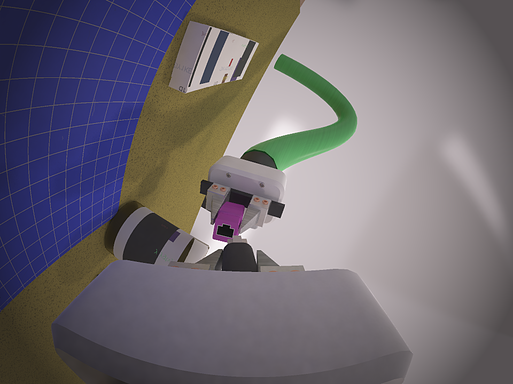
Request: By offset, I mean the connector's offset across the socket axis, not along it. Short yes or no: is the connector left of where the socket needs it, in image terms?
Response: No
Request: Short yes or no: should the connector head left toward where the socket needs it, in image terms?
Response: Yes
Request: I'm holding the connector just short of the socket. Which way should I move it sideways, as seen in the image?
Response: Left.
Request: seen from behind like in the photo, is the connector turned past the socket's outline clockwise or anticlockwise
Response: anticlockwise
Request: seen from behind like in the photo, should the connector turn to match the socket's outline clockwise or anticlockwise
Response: clockwise
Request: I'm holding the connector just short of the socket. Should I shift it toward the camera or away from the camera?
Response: I should shift it away from the camera.
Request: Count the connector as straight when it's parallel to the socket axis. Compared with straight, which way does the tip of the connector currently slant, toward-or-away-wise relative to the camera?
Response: Away from the camera
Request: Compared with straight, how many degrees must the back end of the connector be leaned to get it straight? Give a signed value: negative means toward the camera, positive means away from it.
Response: +7°
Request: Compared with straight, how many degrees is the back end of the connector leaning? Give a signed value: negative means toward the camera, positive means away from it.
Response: -7°
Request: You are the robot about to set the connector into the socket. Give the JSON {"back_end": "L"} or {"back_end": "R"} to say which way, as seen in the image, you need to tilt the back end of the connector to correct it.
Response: {"back_end": "L"}
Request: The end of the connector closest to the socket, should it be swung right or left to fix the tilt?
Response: It should be swung right.
